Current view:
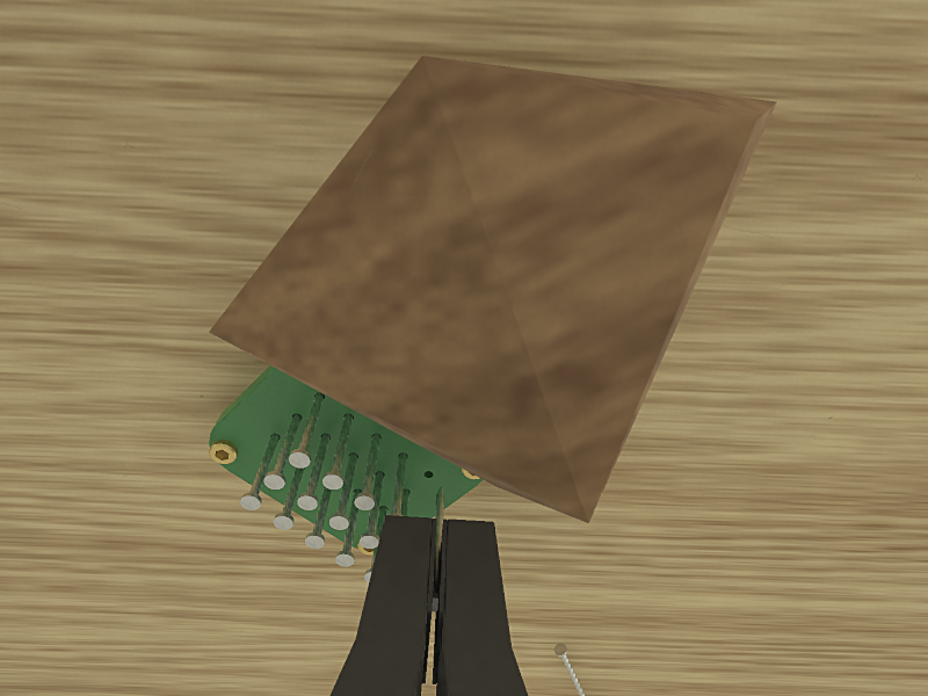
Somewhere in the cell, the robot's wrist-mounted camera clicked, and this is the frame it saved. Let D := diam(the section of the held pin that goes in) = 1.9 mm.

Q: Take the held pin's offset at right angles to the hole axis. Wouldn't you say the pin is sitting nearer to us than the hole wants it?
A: Yes

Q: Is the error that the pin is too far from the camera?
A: No

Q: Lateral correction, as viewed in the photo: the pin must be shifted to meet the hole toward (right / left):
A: Left

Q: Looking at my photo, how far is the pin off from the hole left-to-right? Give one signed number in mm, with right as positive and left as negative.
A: +3.0 mm
